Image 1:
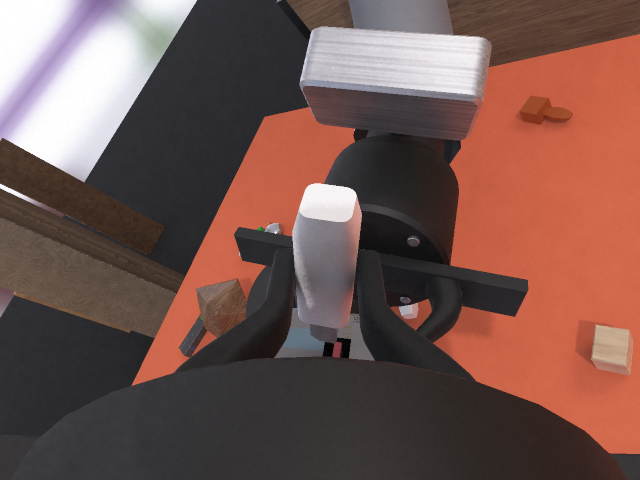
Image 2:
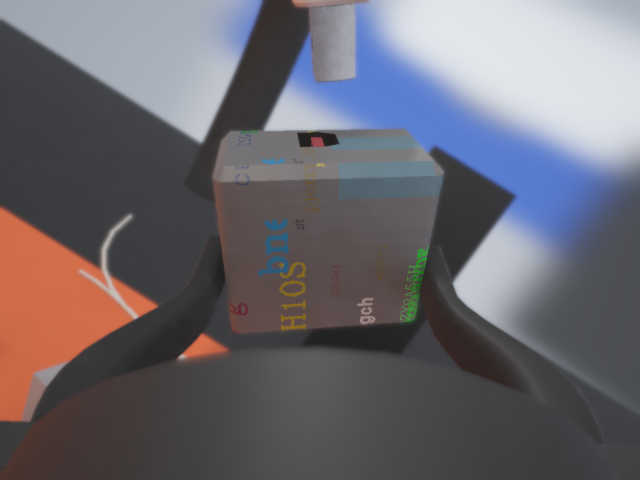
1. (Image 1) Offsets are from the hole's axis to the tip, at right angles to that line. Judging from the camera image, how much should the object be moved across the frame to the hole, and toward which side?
2.5 mm toward the right
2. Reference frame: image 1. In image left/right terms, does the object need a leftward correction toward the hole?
No
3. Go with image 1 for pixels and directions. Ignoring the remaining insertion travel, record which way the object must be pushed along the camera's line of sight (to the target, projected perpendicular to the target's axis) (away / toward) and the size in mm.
Toward, 1.0 mm
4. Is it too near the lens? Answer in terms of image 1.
No
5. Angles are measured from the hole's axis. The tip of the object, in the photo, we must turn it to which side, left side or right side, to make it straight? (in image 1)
right
